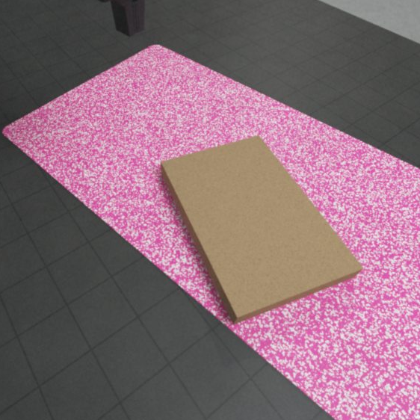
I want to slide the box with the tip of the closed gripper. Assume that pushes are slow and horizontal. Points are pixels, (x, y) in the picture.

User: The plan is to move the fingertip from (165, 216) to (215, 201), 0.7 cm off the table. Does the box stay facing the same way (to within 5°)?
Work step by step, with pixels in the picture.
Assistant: In the picture, it goes mostly right.
The center of mass is at (248, 214).
The push's line passes above the center of mass.
Pushing right, above the center of mass, turns it clockwise.
Answer: No.
